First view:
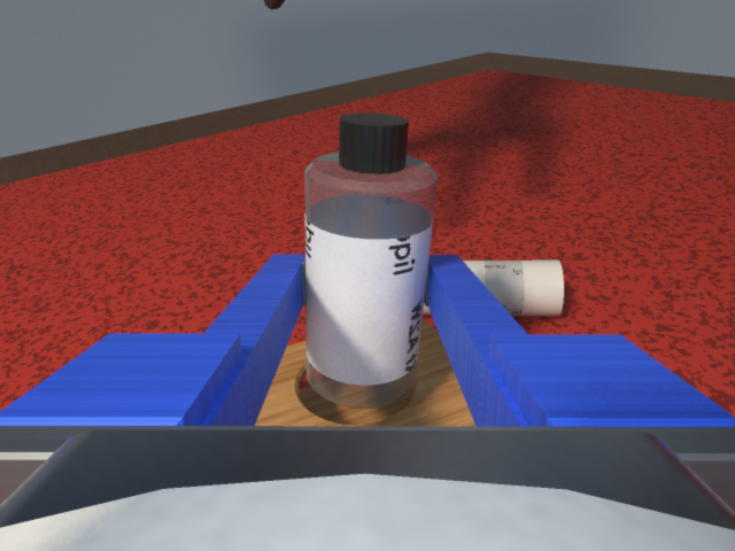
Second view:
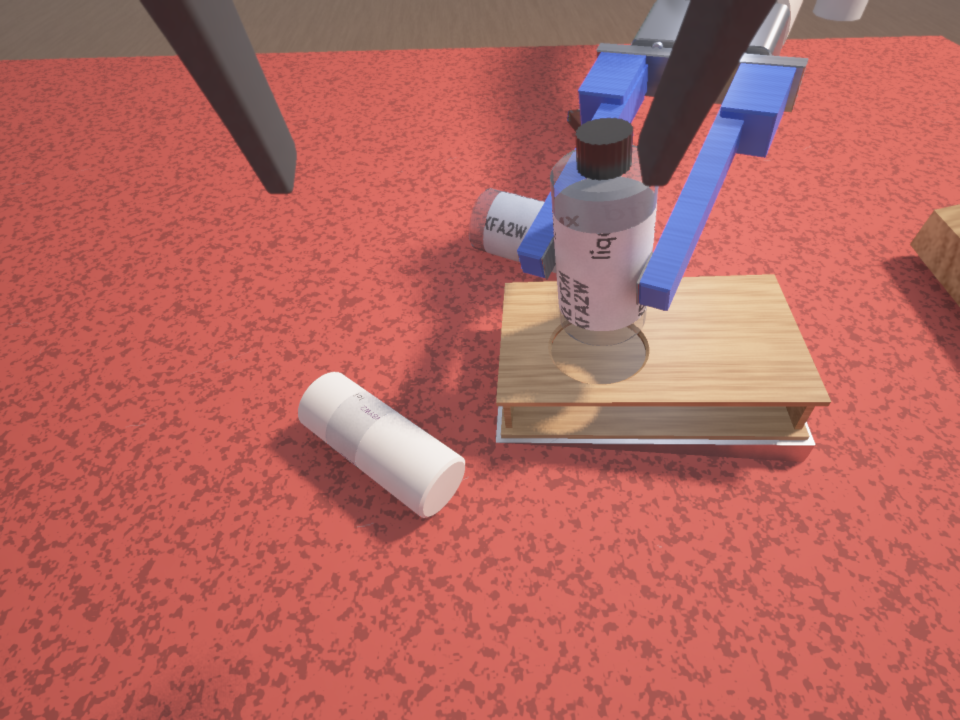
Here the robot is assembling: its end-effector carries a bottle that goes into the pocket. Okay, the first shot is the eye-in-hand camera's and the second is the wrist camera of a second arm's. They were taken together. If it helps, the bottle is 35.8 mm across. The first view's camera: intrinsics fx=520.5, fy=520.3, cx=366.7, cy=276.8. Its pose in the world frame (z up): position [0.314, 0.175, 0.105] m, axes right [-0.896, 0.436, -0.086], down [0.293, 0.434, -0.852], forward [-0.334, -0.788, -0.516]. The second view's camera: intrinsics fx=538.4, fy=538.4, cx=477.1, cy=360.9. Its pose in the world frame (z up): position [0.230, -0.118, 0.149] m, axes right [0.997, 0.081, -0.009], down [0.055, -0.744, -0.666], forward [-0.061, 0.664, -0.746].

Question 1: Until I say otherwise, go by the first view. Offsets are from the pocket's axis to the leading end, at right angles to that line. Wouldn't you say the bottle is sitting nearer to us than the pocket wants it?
Yes
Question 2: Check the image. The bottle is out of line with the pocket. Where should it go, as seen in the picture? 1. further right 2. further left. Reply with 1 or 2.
2
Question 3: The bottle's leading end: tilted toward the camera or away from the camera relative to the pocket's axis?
toward
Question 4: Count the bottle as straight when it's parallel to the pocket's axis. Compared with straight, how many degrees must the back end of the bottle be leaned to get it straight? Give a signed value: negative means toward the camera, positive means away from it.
-2°
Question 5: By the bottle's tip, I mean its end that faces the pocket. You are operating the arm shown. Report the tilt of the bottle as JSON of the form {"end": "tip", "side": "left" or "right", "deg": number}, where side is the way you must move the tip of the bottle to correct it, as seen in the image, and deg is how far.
{"end": "tip", "side": "right", "deg": 3}
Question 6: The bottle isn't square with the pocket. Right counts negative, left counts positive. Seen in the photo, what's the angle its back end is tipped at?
-3°
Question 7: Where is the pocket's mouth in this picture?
[355, 380]
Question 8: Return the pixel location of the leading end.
[360, 376]
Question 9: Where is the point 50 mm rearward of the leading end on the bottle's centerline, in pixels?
[368, 235]
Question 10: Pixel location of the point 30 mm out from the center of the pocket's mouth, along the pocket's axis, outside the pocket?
[355, 308]
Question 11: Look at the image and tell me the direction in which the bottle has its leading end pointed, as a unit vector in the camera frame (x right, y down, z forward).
[-0.05, 0.89, 0.45]
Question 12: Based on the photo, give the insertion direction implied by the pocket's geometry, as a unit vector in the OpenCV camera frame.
[0.00, 0.88, 0.48]
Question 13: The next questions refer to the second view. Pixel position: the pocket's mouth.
[597, 346]
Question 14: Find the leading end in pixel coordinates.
[602, 318]
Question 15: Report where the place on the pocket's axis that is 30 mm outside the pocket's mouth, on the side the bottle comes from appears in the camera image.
[602, 293]
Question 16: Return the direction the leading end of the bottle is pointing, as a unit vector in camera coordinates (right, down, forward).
[0.16, 0.66, 0.73]
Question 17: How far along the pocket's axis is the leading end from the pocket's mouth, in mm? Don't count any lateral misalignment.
9 mm
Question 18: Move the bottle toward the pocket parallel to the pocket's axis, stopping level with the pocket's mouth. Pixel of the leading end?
[600, 333]
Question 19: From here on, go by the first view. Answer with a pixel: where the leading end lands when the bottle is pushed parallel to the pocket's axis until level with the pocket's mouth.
[361, 396]
